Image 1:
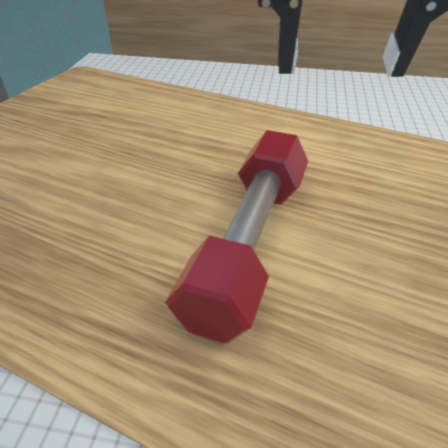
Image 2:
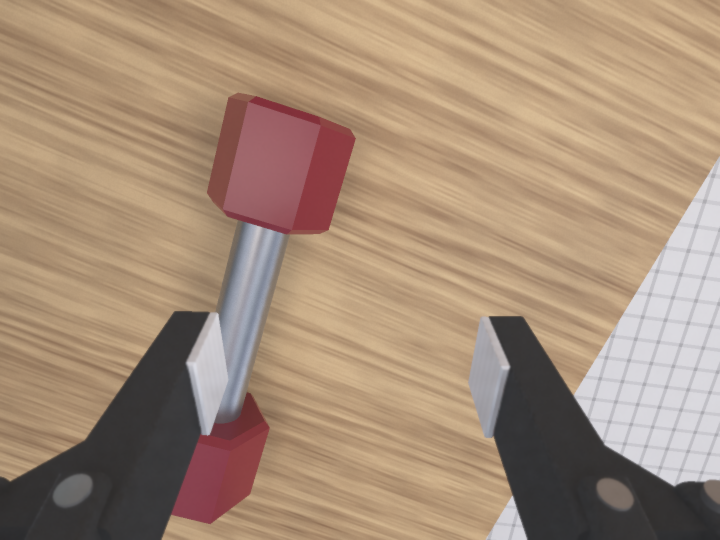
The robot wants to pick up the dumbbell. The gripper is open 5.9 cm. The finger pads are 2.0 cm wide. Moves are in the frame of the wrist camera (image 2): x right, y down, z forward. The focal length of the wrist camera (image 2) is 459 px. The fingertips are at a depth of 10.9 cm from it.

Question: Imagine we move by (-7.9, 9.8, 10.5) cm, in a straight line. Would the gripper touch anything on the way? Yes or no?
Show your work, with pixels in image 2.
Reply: Path of the gripper's tip: (349, 348) to (184, 520)
Height above the table: 13.0 cm to 5.1 cm
Nothing is in the way.
Answer: No
